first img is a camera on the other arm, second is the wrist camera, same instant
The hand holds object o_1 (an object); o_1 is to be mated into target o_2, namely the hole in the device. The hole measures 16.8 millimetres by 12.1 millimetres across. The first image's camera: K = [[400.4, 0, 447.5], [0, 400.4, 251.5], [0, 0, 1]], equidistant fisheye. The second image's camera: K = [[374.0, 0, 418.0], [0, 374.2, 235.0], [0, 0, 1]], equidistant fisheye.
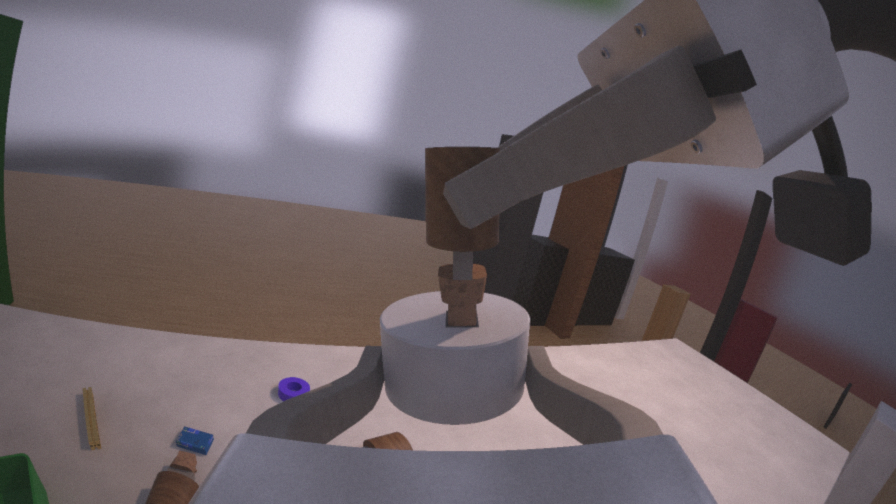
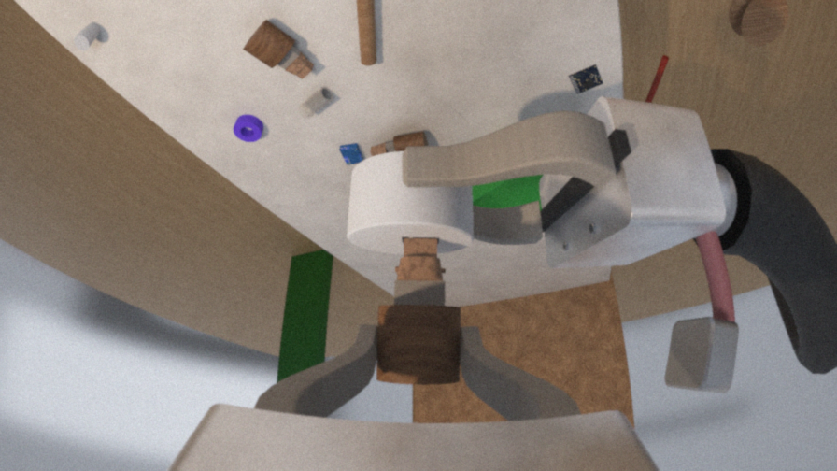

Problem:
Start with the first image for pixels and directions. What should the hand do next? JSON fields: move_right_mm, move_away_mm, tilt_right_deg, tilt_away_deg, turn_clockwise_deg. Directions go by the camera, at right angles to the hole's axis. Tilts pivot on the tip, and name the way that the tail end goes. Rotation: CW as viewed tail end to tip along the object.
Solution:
{"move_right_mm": 0.0, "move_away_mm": 0.0, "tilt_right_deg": 0, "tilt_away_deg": 0, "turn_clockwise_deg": 0}
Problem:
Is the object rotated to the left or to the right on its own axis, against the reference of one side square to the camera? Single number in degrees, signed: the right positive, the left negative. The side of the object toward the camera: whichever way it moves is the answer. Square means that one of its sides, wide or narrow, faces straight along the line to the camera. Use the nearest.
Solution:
1
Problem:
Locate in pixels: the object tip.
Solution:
(461, 318)
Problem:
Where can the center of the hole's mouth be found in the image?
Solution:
(461, 318)
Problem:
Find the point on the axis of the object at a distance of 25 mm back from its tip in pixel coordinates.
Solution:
(462, 253)
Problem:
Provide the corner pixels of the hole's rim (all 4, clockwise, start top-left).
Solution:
(446, 310), (476, 310), (479, 327), (445, 327)
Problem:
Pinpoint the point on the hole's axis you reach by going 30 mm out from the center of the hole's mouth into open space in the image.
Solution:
(462, 240)
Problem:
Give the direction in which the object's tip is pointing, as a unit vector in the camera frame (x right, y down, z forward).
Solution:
[0.00, 0.97, 0.23]
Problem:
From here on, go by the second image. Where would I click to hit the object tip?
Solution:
(420, 241)
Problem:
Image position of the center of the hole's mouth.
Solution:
(420, 240)
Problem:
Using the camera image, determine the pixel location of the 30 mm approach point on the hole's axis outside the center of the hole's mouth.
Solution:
(419, 307)
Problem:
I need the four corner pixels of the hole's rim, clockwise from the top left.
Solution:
(401, 237), (439, 237), (438, 244), (402, 243)
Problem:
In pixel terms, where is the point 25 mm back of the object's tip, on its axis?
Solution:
(419, 296)
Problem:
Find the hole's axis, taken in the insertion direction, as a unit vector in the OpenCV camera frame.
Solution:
[0.02, -0.97, 0.26]
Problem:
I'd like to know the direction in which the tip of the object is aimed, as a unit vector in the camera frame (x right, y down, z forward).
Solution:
[0.02, -0.97, 0.26]
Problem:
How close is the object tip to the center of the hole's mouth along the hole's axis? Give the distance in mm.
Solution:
0.1 mm
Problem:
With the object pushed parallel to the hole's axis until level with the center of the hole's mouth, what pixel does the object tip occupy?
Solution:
(420, 240)
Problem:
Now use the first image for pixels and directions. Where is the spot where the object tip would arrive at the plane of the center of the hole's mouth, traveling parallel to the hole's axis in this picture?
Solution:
(461, 318)
